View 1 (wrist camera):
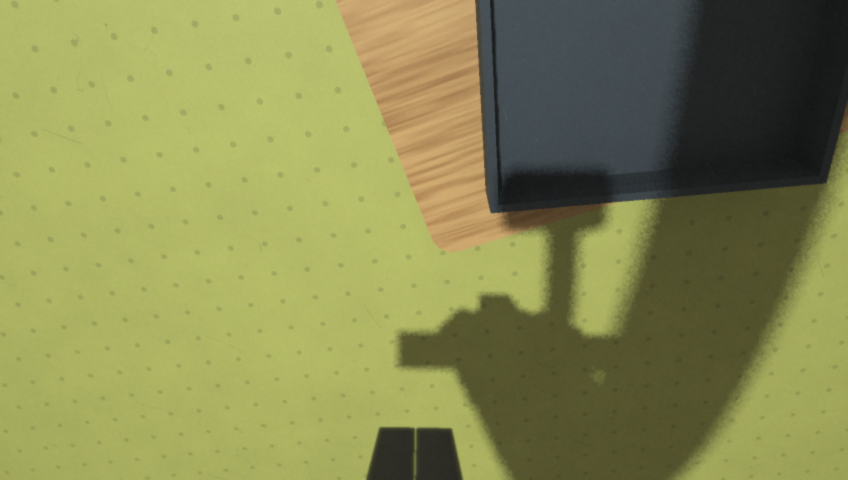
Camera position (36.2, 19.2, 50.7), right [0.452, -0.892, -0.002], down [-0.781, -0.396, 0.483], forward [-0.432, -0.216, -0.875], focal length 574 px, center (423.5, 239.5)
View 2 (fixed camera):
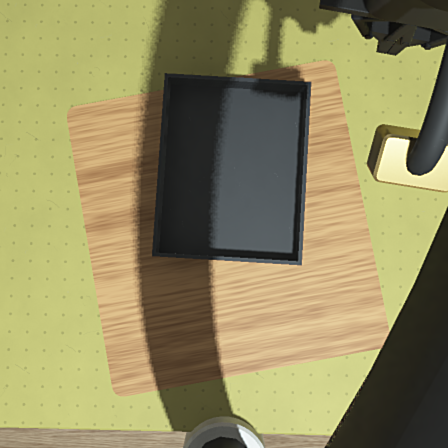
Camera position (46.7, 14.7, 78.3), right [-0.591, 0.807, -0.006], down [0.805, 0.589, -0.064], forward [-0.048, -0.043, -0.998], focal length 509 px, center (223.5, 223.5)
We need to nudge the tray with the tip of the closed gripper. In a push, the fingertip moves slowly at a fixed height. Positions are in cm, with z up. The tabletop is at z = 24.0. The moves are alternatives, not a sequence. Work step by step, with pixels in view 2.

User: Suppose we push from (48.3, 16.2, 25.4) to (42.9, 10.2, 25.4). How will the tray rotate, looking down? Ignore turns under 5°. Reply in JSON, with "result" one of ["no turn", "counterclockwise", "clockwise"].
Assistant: Center of mass: (232, 171)
Path: (229, 277) to (213, 201)
Looking along the push, its line passes 2.6 cm left of the center of mass.
Pushing on the left turns it clockwise.
Answer: {"result": "clockwise"}

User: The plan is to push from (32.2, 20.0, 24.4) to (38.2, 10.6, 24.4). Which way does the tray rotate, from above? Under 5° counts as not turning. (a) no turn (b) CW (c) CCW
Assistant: Center of mass: (232, 171)
Path: (347, 175) to (243, 169)
Looking along the push, its line passes 0.3 cm right of the center of mass.
That leaves almost no lever to turn it.
Answer: a
